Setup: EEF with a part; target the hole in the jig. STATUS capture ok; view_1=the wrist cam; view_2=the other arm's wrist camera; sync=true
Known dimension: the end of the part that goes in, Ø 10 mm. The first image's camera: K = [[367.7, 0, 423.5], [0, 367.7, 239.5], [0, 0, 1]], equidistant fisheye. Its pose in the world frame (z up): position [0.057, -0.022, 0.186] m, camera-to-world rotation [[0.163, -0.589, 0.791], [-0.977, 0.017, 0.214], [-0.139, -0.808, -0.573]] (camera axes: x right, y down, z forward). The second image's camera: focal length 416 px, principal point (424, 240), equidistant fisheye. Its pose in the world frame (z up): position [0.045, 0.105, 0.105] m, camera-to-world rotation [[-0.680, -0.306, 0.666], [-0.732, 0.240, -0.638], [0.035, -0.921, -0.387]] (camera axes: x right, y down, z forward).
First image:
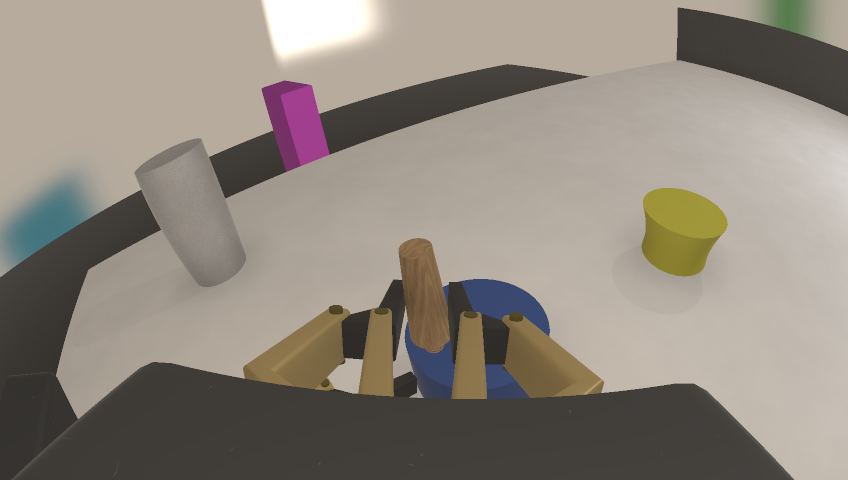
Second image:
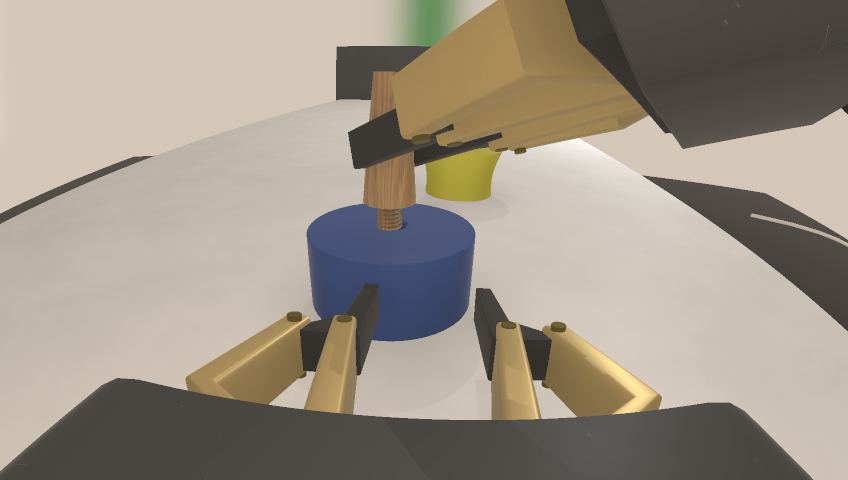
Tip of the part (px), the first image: (434, 345)
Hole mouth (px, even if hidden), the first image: (483, 324)
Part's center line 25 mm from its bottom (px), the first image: (427, 310)
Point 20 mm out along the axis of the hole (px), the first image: (482, 298)
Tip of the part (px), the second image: (389, 226)
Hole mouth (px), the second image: (394, 224)
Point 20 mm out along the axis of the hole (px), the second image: (395, 183)
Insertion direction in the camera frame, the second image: [-0.03, 0.92, 0.39]
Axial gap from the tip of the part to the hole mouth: 11.4 mm
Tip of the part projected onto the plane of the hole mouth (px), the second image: (389, 253)
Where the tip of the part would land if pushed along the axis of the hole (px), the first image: (436, 359)
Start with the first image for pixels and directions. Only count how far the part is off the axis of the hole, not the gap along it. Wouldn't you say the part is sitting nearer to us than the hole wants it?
Yes
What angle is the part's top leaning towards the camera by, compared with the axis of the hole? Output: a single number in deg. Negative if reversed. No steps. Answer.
0.0
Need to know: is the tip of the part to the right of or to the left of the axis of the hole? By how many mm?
25.9 mm left
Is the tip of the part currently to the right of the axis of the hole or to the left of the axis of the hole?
Left
